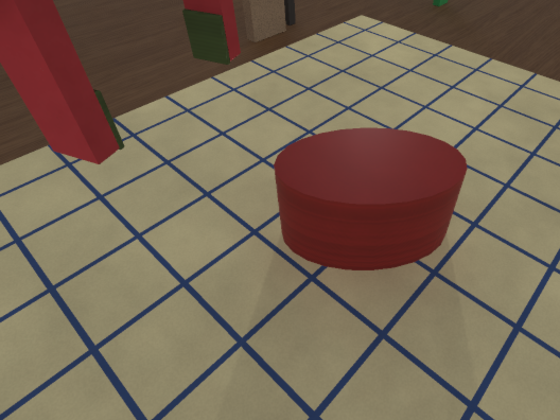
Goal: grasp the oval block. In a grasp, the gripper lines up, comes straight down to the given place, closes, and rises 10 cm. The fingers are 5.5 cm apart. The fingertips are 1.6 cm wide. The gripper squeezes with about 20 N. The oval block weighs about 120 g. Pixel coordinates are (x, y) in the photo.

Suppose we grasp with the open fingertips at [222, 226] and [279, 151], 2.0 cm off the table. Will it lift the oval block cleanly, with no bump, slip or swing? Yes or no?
No
